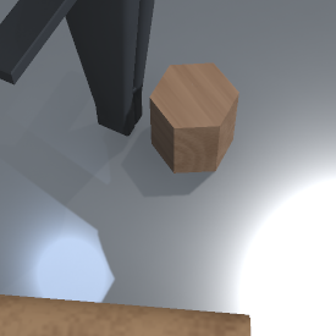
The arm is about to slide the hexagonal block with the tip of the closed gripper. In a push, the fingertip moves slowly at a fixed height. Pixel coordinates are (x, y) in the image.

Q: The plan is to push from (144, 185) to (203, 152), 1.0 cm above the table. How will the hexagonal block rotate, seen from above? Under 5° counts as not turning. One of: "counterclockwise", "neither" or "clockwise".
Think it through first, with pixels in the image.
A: In the image, it goes mostly right.
The center of mass is at (193, 119). Projected to the push's height, it's at (192, 129).
The push's line passes below the center of mass.
Pushing right, below the center of mass, turns it counterclockwise.
Answer: counterclockwise
